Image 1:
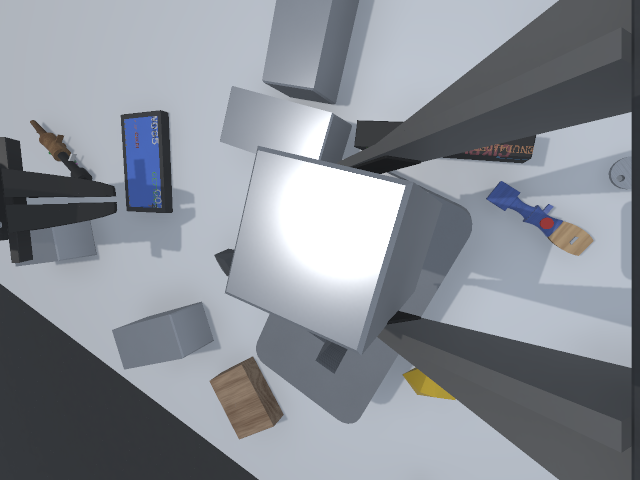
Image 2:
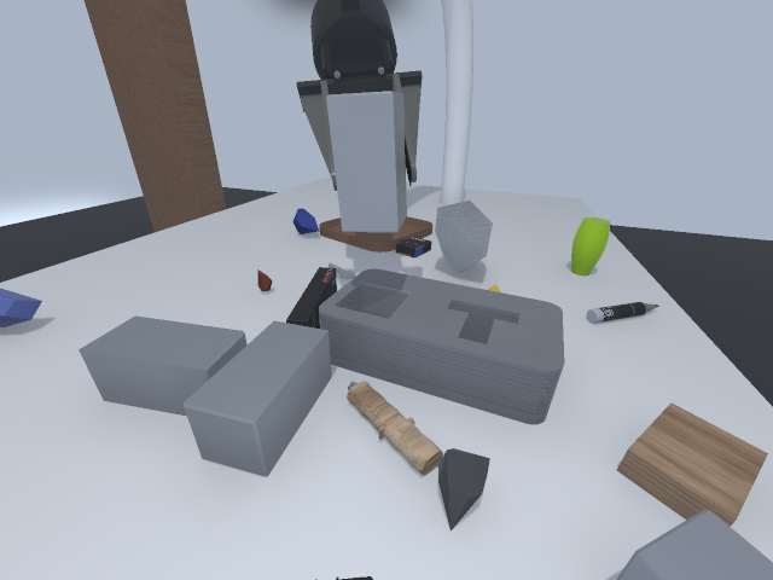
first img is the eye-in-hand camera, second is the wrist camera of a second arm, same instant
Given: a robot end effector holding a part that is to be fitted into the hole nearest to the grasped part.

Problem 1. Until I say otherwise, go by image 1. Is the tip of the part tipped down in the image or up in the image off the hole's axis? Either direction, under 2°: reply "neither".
Down
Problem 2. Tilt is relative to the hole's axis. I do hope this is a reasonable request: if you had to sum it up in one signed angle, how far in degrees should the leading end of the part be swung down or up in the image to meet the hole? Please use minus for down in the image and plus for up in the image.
+4°
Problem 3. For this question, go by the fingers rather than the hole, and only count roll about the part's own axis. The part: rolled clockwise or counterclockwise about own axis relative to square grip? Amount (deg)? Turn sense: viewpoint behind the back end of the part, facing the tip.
Clockwise, 17°
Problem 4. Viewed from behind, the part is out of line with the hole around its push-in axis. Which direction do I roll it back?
Clockwise
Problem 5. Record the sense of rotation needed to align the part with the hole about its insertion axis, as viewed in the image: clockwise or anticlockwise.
clockwise
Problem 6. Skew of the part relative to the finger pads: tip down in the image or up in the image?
Up
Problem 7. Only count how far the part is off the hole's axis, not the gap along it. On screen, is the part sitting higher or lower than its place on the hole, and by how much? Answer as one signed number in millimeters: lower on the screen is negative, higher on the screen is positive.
-2 mm
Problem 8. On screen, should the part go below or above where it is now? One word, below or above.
above
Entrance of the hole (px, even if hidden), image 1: (370, 221)
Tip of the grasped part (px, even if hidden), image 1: (385, 235)
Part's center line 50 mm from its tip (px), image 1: (351, 239)
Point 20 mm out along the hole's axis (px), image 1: (361, 223)
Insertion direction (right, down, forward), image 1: [0.40, -0.12, 0.91]
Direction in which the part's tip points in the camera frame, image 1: [0.40, -0.04, 0.91]
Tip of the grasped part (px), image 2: (376, 224)
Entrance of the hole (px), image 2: (373, 298)
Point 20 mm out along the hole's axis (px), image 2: (373, 274)
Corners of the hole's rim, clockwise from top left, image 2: (333, 304), (360, 282), (409, 292), (388, 318)
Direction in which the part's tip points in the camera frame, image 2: [0.04, 0.87, 0.49]
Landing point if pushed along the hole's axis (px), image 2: (375, 286)
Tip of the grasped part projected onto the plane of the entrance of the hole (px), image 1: (404, 226)
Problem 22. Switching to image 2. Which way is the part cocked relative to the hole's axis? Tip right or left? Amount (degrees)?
Right, 4°
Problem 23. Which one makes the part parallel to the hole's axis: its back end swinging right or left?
Right
